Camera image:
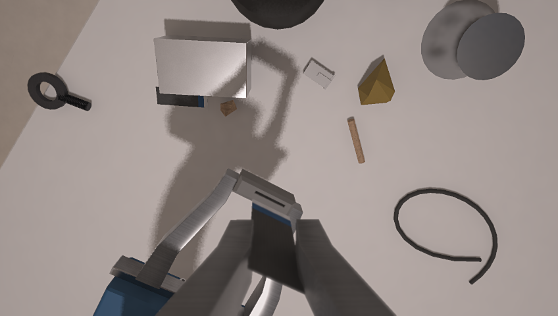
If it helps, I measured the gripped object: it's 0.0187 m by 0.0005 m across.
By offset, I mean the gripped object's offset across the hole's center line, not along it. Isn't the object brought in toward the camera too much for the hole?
Yes
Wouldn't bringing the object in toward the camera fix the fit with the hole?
No
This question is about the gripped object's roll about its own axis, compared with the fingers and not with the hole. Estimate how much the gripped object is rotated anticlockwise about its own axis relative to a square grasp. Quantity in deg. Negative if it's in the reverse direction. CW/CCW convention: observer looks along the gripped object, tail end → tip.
-28.8
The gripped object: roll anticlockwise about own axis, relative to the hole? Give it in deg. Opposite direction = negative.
0.0
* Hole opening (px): (270, 199)
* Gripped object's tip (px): (271, 208)
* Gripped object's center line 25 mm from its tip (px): (273, 234)
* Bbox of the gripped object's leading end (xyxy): [252, 199, 289, 217]
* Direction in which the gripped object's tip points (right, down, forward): [-0.05, -0.23, 0.97]
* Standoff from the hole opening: 44.5 mm
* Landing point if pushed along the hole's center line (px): (268, 178)
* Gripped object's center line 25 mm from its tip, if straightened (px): (273, 234)
